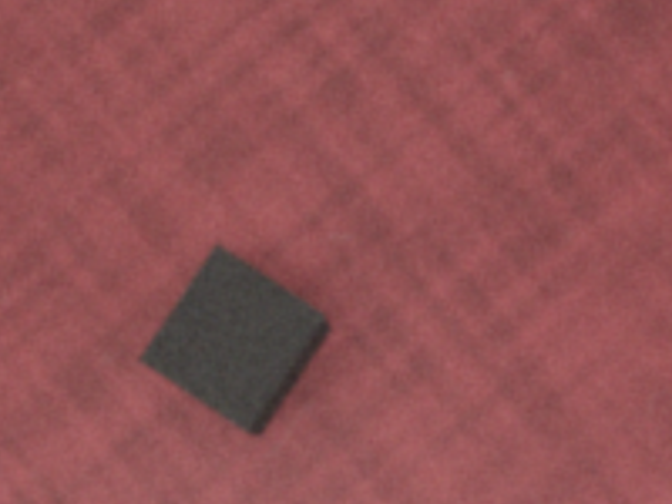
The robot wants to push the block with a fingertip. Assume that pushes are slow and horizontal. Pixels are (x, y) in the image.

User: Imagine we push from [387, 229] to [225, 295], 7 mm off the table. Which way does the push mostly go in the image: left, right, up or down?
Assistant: left

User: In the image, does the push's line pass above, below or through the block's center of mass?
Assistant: Above it

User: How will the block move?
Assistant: It slides, and turns counterclockwise by about 20° (seen from above).
